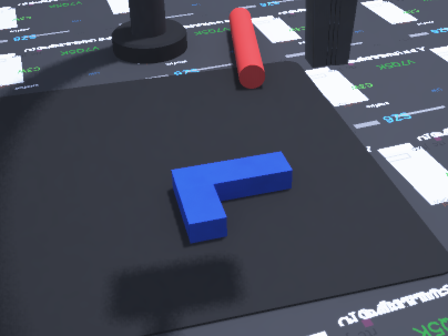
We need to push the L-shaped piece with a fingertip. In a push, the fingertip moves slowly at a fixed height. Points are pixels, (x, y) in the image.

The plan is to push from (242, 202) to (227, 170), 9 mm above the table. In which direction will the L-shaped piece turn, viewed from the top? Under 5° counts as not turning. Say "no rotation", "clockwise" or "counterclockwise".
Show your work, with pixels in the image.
In the image, it goes mostly up.
The center of mass is at (223, 189).
The push's line passes right of the center of mass.
Pushing up, right of the center of mass, turns it counterclockwise.
Answer: counterclockwise
